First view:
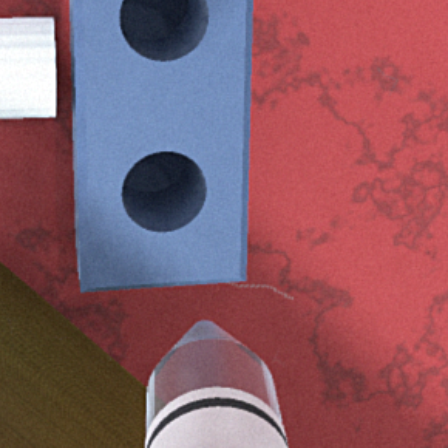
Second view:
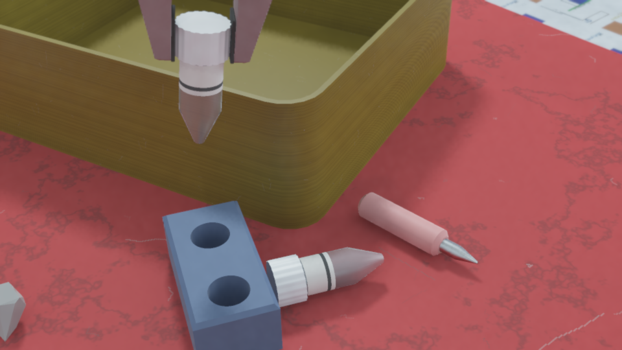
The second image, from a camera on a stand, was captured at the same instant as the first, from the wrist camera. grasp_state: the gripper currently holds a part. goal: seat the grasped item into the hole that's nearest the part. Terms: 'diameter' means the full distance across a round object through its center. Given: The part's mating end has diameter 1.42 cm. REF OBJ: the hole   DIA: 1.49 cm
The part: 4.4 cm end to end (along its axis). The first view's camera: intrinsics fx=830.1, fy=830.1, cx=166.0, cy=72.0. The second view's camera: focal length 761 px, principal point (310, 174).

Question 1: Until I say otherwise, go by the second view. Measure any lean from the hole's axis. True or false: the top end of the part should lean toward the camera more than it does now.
True

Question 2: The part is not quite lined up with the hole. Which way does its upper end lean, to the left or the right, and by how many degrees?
To the right, 8°

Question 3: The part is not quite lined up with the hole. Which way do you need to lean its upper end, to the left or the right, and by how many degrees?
To the left, 8°

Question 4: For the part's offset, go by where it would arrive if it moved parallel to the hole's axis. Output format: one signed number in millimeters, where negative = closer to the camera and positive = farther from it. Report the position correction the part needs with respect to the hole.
-3

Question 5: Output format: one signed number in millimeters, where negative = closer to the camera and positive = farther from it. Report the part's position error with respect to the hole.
3

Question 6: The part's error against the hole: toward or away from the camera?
Away
